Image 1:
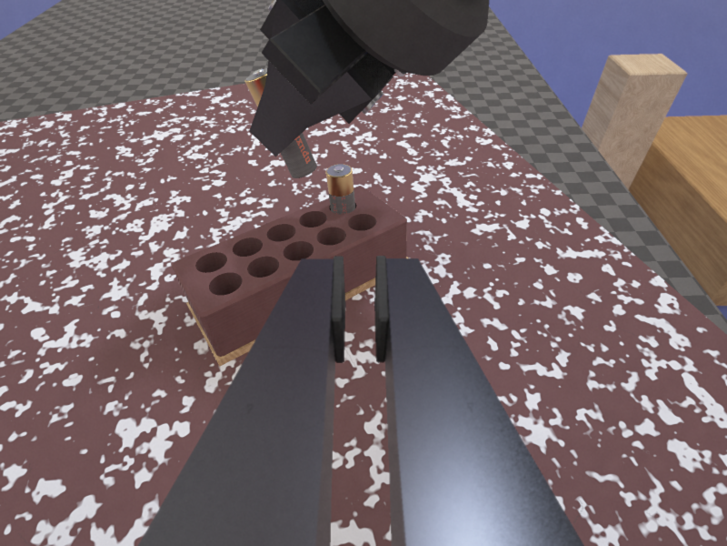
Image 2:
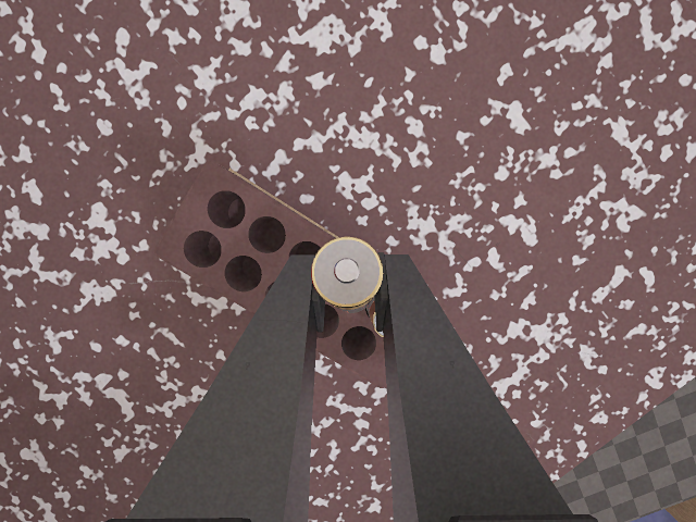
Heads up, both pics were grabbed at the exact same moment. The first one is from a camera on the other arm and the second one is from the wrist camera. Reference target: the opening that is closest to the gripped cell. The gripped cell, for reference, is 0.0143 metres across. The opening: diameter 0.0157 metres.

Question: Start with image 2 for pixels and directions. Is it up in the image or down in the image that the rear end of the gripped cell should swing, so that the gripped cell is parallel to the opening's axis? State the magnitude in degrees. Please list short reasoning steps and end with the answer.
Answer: Leading end at (351, 292)
50 mm back along its center line: (346, 271)
If it were straight, that would be at (364, 339)
The difference has a component of 66.2 px up in the image
At about 5.01 px/mm, that's 66.2 / 5.01 = 13.2 mm
Its rear end leans asin(13.2 / 50) = 15° that way, so its leading end points down in the image
So: Down, 15°
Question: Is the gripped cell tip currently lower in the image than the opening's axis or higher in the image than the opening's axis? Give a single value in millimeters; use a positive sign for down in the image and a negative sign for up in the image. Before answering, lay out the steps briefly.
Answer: Leading end at (351, 292), opening at (345, 283)
Gap along the axis ≈ 28.7 mm
Pushed straight in, it lands at (348, 280)
Its miss has a component of 2.9 px up in the image
Scale that way ≈ 2.26 px/mm
Offset = 2.9 / 2.26 = 1.3 mm
So: -1.3
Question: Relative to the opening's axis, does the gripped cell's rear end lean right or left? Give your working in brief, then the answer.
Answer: Leading end at (351, 292)
50 mm back along its center line: (346, 271)
If it were straight, that would be at (364, 339)
The difference has a component of 16.8 px left
At about 5.09 px/mm, that's 16.8 / 5.09 = 3.3 mm
Its rear end leans asin(3.3 / 50) = 4° that way, so its leading end points right
So: Left
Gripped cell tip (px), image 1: (304, 171)
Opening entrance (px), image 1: (313, 219)
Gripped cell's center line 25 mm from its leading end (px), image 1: (283, 126)
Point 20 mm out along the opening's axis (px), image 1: (307, 187)
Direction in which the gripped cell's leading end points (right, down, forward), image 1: [0.33, 0.73, 0.60]
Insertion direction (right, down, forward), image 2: [-0.05, -0.10, 0.99]
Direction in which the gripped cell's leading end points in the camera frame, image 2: [0.02, 0.17, 0.99]
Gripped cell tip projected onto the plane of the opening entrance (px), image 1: (312, 217)
